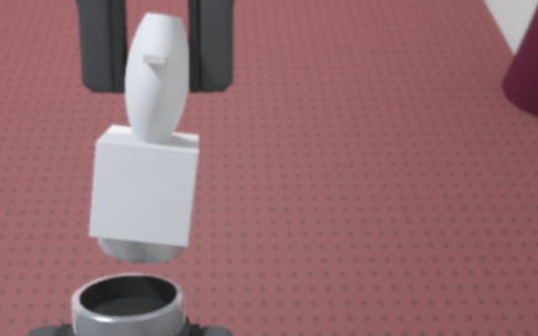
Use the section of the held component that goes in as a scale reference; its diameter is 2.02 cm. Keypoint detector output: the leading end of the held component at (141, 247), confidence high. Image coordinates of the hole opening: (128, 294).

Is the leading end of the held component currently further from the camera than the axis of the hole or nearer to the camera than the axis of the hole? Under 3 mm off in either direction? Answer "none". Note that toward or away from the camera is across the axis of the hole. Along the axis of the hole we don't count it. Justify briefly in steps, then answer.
Leading end at (141, 247), hole at (128, 294)
Gap along the axis ≈ 9.7 mm
Pushed straight in, it lands at (142, 285)
Its miss has a component of 7.3 px further from the camera
Scale that way ≈ 1.74 px/mm
Offset = 7.3 / 1.74 = 4.2 mm
So: further
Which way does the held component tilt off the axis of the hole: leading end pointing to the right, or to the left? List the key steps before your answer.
Leading end at (141, 247)
50 mm back along its center line: (162, 33)
If it were straight, that would be at (133, 31)
The difference has a component of 28.2 px to the right
At about 4.58 px/mm, that's 28.2 / 4.58 = 6.2 mm
Its rear end leans asin(6.2 / 50) = 7° that way, so its leading end points to the left
So: left
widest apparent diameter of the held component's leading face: 81 px
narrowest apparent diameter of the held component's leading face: 29 px
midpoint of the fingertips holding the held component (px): (158, 92)
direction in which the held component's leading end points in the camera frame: [-0.12, 0.97, 0.22]
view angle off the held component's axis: 69°
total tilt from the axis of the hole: 7°
